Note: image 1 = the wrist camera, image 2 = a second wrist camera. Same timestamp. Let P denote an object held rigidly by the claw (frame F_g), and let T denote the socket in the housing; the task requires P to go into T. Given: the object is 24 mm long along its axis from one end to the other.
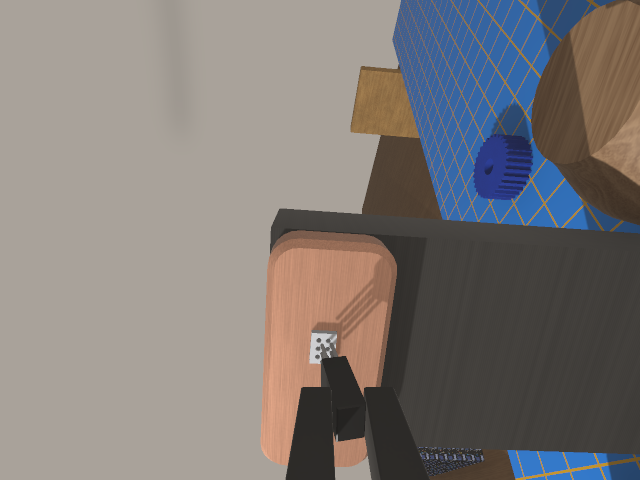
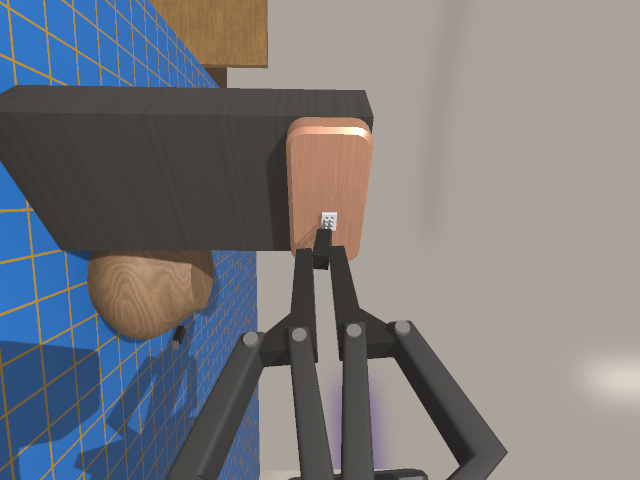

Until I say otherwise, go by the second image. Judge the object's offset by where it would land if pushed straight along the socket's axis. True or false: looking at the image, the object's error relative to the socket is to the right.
False
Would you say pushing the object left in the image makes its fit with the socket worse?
Yes
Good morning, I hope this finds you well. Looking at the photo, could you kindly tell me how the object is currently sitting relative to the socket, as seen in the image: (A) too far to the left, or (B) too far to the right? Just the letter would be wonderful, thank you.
A
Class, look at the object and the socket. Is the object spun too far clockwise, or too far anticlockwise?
anticlockwise
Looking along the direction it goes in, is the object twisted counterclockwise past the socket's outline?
Yes.
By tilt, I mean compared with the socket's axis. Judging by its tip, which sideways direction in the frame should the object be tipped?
Left
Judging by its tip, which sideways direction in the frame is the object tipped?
Right
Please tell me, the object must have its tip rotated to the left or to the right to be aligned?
To the left.
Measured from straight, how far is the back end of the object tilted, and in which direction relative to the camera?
2°, toward the camera
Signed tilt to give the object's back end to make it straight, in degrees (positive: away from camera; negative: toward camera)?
+2°
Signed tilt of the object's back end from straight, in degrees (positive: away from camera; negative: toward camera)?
-2°
